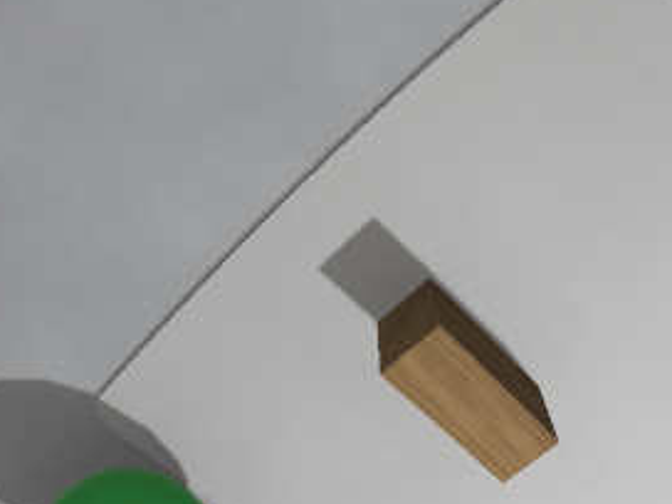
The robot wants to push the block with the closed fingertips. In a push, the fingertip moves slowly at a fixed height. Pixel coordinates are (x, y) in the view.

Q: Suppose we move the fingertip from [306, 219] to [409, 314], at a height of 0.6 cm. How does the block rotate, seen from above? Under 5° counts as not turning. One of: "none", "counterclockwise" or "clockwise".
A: none
